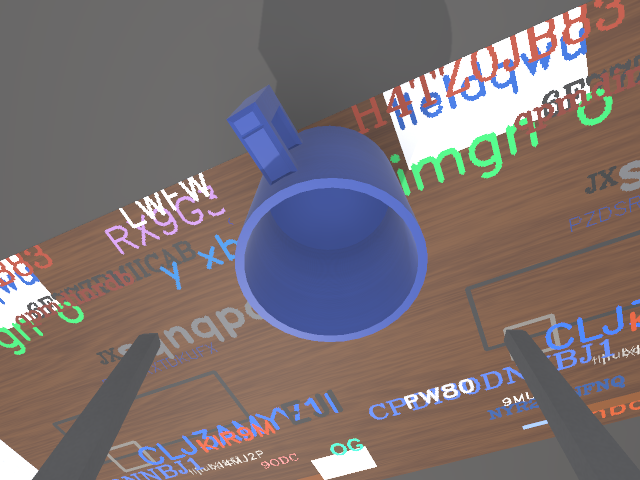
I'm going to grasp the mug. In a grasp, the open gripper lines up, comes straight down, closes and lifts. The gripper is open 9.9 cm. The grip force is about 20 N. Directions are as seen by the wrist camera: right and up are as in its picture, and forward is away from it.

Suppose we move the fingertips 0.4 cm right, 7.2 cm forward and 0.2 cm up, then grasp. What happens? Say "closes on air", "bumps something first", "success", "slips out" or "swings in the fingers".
slips out

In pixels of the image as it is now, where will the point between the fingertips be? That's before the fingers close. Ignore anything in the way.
(335, 294)

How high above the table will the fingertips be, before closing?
5.2 cm

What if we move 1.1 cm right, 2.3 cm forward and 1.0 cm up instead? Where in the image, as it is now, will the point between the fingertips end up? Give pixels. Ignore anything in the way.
(360, 290)

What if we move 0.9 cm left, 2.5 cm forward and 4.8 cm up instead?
(302, 181)
